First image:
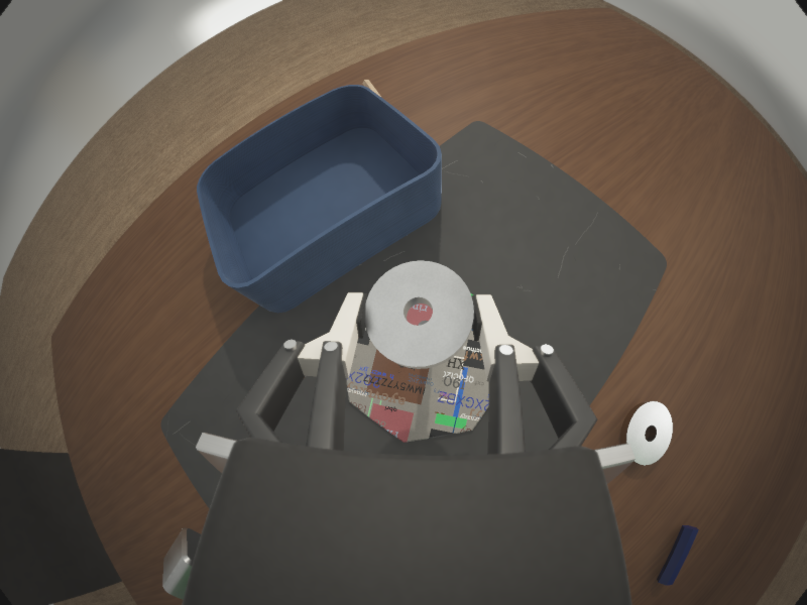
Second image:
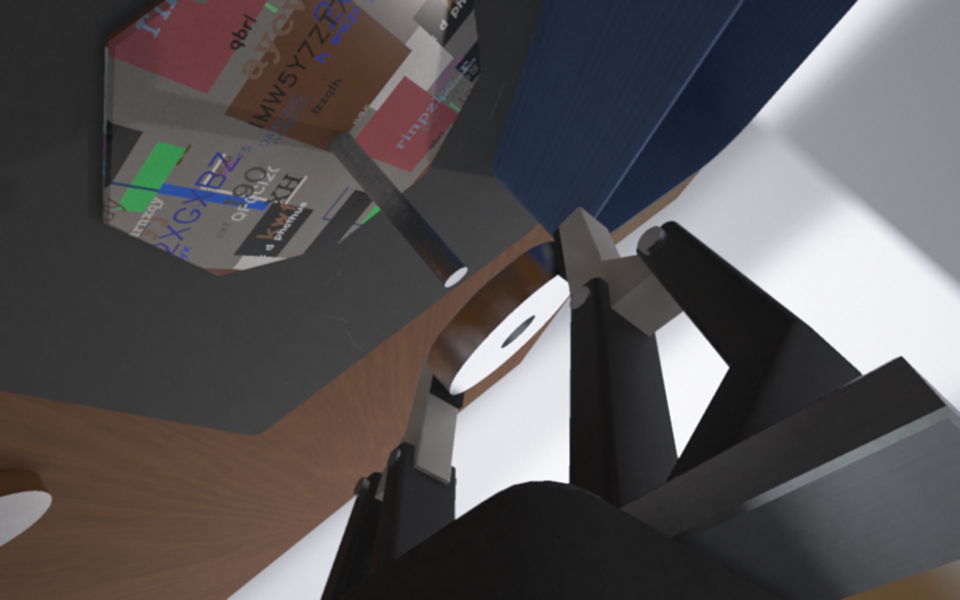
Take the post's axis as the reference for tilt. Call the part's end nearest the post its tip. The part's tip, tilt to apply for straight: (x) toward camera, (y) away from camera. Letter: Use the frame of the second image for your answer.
x

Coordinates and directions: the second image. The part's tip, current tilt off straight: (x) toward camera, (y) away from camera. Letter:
y

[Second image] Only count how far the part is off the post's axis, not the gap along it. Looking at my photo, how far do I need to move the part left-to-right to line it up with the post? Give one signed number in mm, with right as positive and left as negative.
-2.4 mm

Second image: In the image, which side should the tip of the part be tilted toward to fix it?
Right

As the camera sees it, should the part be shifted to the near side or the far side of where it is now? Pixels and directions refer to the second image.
the near side
